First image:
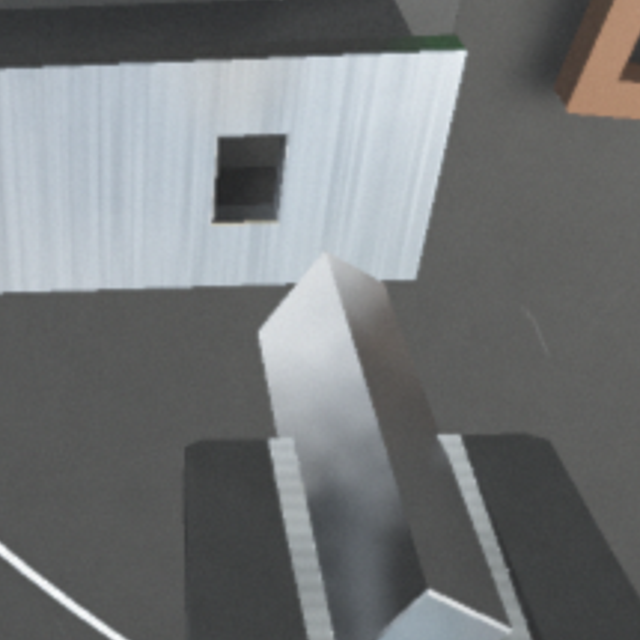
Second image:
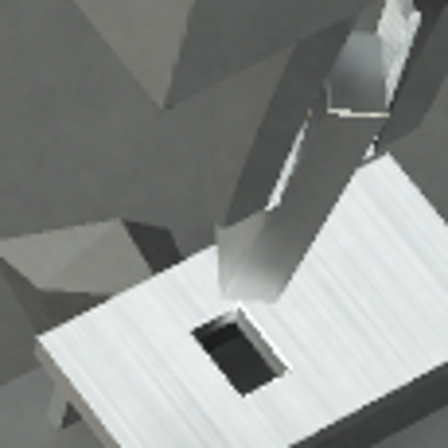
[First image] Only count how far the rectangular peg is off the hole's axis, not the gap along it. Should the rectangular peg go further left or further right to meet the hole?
left
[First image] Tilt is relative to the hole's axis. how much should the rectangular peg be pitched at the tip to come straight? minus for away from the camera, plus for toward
+7°
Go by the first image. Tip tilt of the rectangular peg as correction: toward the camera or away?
As correction, the tip should be tilted 7° toward the camera.
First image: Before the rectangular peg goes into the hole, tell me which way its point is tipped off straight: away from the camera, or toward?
Away
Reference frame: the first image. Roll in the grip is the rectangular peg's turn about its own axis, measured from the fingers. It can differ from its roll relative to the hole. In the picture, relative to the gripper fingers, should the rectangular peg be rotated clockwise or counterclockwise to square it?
It should be rotated counterclockwise.
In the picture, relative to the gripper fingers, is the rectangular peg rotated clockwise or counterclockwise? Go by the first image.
It's rotated clockwise.
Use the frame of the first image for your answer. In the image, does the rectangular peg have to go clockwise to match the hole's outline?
No.
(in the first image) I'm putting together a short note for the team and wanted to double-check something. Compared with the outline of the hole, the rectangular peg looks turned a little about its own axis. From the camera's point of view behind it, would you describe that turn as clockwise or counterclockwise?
Clockwise
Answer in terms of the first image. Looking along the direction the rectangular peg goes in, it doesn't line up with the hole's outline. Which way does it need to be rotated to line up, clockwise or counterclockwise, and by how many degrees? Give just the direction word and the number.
counterclockwise 31
